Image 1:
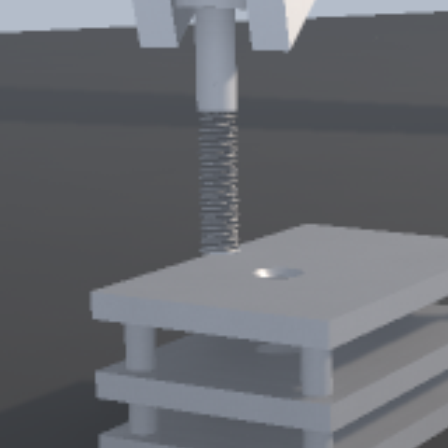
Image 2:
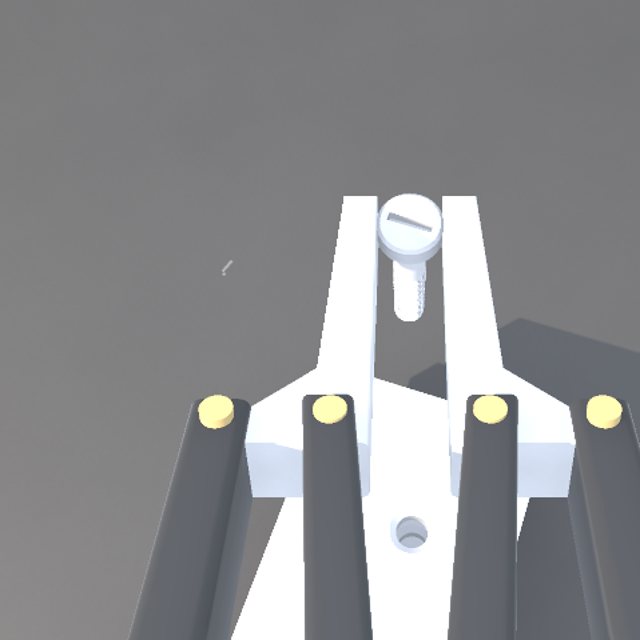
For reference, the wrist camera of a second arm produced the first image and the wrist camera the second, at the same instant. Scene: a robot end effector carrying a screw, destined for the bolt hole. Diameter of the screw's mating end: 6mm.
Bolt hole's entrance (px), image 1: (278, 273)
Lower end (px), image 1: (219, 252)
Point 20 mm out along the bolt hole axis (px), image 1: (276, 159)
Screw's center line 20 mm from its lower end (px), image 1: (217, 117)
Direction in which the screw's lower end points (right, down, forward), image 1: [-0.02, 0.97, 0.22]
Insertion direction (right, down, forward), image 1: [-0.02, 0.96, 0.29]
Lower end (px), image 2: (409, 308)
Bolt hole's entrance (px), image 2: (412, 530)
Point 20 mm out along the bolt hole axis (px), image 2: (412, 502)
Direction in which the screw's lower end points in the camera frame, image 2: [-0.01, 0.40, 0.92]
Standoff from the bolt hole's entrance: 0.0120 m
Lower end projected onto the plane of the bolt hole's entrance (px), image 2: (409, 332)
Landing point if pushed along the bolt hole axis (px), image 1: (222, 329)

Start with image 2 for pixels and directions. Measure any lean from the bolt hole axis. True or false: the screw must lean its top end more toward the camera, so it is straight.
False

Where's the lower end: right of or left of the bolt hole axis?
Left

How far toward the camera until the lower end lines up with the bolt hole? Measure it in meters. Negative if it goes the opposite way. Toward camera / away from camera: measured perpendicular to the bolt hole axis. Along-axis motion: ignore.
0.0417

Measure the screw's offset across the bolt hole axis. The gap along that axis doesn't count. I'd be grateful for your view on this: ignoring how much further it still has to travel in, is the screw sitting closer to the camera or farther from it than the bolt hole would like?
farther

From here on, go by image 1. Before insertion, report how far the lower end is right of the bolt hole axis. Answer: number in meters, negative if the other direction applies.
-0.0094

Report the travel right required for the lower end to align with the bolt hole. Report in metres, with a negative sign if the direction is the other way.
0.0094
